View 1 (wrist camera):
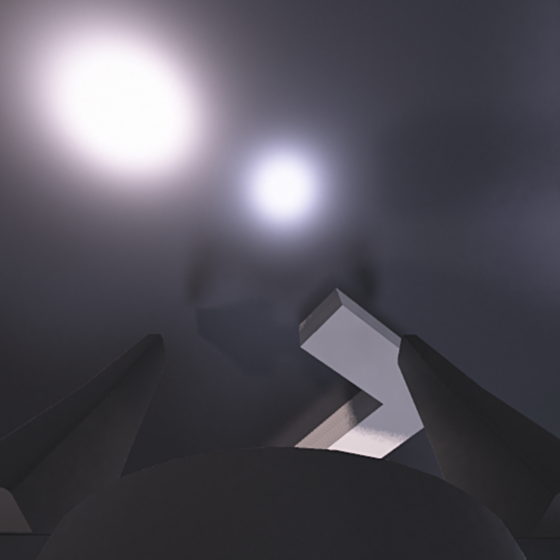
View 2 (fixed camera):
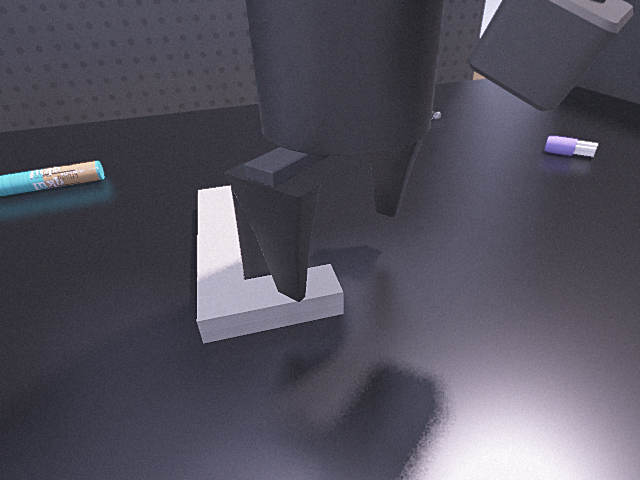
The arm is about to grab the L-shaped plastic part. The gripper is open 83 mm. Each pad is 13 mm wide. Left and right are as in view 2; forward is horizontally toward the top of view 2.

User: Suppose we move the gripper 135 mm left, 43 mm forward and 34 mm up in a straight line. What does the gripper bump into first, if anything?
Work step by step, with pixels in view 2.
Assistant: Path of the gripper's tip: (345, 248) to (105, 164)
Height above the table: 22 mm to 57 mm
Nothing is in the way.
Answer: Nothing
